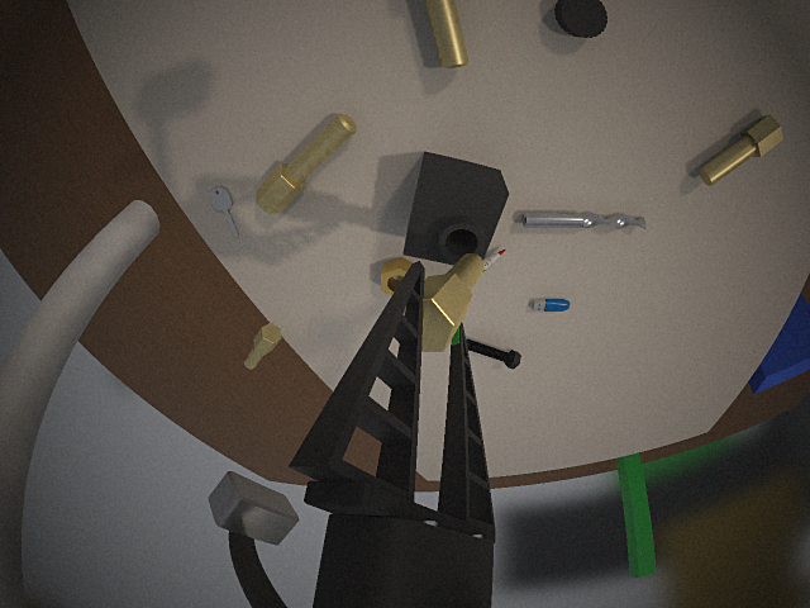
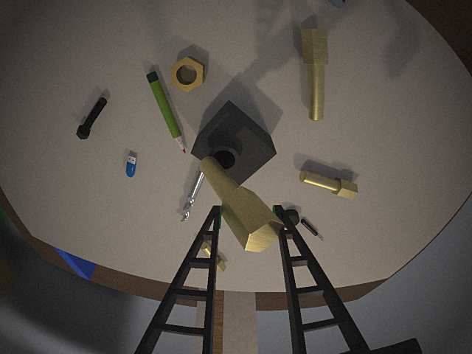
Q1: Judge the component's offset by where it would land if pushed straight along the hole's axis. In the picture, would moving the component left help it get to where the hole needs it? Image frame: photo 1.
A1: Yes

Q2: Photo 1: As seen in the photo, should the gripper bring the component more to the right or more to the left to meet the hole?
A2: It should bring it more to the left.

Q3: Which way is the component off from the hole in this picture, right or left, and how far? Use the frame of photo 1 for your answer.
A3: Right, 5.8 mm

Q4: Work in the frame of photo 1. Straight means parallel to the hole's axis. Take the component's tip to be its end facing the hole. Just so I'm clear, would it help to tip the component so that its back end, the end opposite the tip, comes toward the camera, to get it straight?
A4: No

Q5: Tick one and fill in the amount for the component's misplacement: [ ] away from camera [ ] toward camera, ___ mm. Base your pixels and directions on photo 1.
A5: Away from camera, 14.1 mm

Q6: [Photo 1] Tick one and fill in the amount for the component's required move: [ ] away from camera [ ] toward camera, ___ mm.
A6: Toward camera, 14.1 mm

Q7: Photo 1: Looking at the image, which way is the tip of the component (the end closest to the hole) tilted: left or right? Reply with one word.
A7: right

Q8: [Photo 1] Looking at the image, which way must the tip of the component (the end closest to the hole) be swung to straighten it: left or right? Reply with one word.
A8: left
